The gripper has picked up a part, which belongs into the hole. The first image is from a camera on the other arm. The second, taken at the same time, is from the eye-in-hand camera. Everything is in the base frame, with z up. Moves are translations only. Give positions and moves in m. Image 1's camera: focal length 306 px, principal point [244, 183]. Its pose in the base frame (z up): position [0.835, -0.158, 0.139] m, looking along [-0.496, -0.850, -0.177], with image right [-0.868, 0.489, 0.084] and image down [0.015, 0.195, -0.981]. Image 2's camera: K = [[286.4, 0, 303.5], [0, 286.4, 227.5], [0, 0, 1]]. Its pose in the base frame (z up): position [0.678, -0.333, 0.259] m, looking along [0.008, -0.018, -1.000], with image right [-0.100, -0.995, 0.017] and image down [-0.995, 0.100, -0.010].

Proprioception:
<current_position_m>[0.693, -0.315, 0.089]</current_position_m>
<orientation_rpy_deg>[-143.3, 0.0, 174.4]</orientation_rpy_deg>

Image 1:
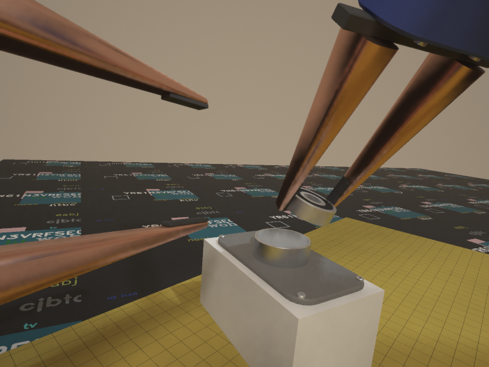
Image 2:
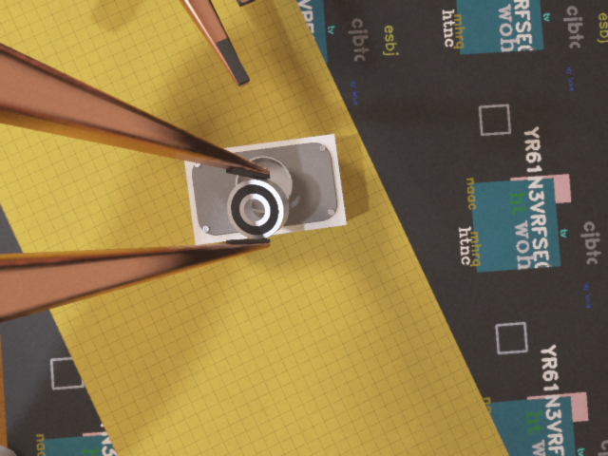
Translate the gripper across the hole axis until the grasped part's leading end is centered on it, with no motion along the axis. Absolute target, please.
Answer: [0.710, -0.316, 0.089]
